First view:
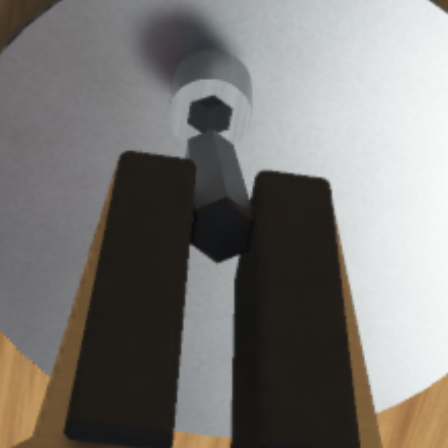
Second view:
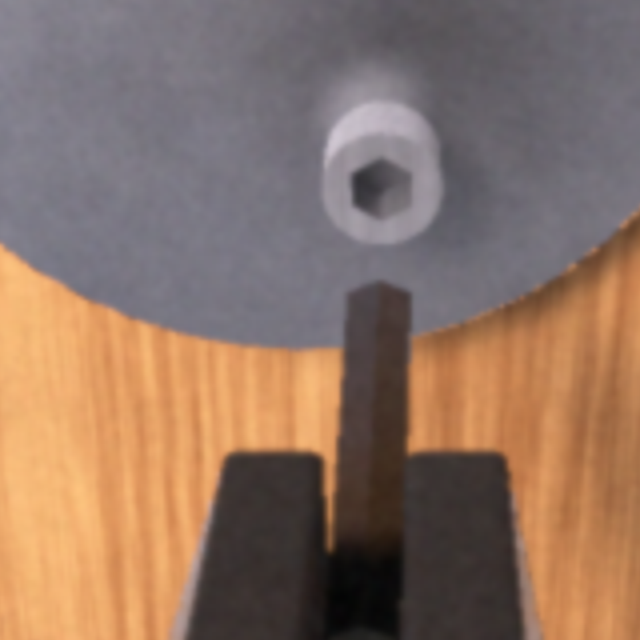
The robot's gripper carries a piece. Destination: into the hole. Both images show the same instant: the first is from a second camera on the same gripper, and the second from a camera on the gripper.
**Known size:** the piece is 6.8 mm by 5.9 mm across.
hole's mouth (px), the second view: [381, 189]

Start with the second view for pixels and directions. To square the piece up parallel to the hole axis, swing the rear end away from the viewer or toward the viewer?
toward
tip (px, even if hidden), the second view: [380, 301]
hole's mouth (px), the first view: [209, 115]
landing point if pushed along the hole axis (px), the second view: [383, 227]
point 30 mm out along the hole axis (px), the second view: [373, 330]
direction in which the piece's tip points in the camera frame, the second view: [0.02, -0.75, 0.66]

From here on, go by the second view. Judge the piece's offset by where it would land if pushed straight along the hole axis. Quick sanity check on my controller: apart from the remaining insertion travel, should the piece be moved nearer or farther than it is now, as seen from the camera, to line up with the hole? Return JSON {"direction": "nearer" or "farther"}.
{"direction": "nearer"}

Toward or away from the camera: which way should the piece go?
Toward the camera

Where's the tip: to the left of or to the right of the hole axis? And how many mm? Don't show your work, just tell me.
0.4 mm right
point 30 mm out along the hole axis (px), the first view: [201, 243]
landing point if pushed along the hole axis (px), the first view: [213, 90]
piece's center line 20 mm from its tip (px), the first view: [215, 192]
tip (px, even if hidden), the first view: [208, 154]
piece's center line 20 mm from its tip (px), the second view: [371, 481]
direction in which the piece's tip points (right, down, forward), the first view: [-0.08, -0.14, 0.99]
